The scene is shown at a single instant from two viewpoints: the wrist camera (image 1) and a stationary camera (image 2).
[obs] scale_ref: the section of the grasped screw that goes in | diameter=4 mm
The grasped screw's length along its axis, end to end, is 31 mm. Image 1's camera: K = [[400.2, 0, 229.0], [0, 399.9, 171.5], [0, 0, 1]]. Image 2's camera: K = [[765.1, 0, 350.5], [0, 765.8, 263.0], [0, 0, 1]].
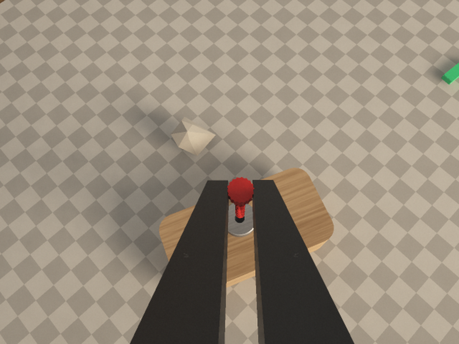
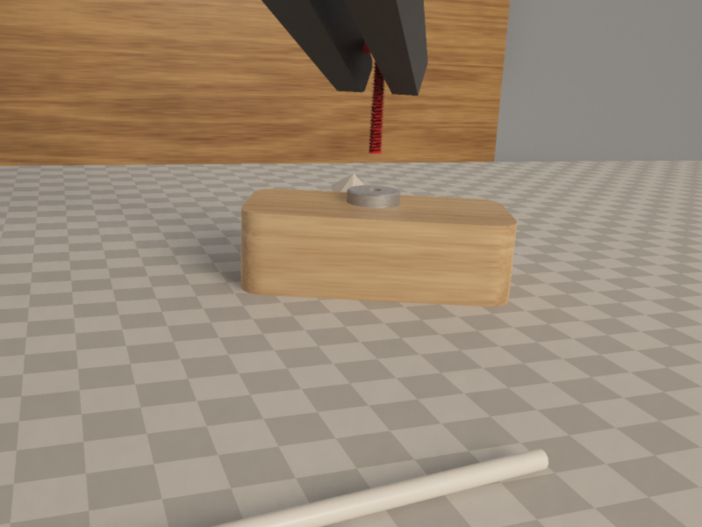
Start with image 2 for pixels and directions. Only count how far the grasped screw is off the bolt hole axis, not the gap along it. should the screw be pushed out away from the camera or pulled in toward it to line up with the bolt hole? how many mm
pushed out away from the camera, 0.9 mm

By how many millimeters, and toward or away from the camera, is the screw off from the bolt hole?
0.9 mm toward the camera.

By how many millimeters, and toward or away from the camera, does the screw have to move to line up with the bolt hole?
0.9 mm away from the camera.
